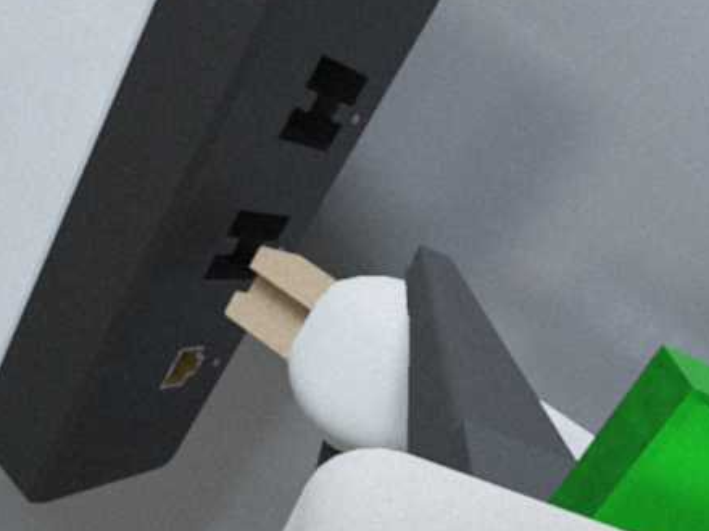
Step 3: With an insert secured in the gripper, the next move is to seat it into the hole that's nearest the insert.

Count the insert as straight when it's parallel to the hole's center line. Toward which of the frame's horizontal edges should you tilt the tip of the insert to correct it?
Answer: Toward the top edge
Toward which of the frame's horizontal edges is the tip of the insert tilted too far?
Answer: Toward the bottom edge
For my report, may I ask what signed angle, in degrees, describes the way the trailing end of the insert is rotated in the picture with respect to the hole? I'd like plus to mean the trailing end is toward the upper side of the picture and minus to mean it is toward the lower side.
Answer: +7°
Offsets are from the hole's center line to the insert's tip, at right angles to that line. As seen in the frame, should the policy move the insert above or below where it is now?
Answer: Above
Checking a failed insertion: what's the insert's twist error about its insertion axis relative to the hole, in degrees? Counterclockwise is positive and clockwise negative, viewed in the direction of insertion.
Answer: -8°
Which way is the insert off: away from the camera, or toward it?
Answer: toward
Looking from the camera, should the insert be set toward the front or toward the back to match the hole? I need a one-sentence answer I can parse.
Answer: It should be set toward the back.
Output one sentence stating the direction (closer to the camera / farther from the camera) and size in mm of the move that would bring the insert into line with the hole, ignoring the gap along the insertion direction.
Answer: Move it 5.1 mm farther from the camera.
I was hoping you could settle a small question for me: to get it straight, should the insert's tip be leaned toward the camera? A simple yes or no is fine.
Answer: No
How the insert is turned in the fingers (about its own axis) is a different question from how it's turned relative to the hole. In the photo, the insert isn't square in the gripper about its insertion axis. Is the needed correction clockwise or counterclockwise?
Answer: Counterclockwise
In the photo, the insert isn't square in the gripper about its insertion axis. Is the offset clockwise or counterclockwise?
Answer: Clockwise
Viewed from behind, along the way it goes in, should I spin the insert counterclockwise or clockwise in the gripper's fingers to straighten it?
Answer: counterclockwise
